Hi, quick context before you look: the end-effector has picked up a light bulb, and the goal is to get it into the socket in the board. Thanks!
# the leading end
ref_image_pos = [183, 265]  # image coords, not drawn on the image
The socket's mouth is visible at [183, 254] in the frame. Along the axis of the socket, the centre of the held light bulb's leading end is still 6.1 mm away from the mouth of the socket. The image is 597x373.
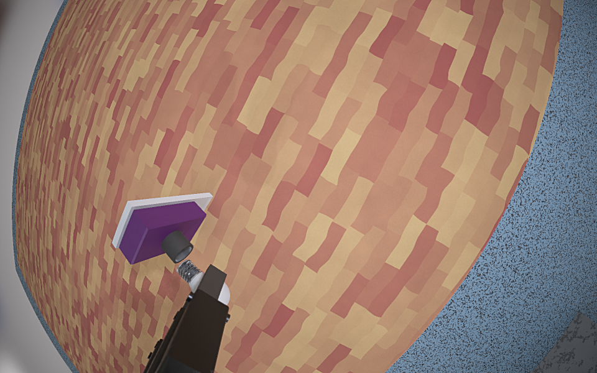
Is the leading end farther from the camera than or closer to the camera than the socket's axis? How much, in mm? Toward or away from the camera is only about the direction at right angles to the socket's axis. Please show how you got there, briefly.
Leading end at [183, 265], socket at [183, 254]
Gap along the axis ≈ 6.1 mm
Pushed straight in, it lands at [176, 258]
Its miss has a component of 1.5 px closer to the camera
Scale that way ≈ 0.53 px/mm
Offset = 1.5 / 0.53 = 2.8 mm
Answer: 2.8 mm closer

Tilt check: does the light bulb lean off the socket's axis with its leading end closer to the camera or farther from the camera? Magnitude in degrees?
2° farther

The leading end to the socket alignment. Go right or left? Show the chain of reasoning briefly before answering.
Leading end at [183, 265], socket at [183, 254]
Gap along the axis ≈ 6.1 mm
Pushed straight in, it lands at [176, 258]
Its miss has a component of 7.7 px left
Scale that way ≈ 1.55 px/mm
Offset = 7.7 / 1.55 = 5.0 mm
Answer: right

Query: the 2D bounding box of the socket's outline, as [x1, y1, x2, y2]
[175, 246, 191, 261]

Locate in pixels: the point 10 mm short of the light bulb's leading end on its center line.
[194, 276]

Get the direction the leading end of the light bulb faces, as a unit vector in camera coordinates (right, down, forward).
[-0.78, -0.59, 0.20]

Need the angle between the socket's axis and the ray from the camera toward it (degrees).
71

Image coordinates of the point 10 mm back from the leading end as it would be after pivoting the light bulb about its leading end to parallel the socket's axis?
[193, 277]

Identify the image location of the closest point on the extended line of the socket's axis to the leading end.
[189, 261]
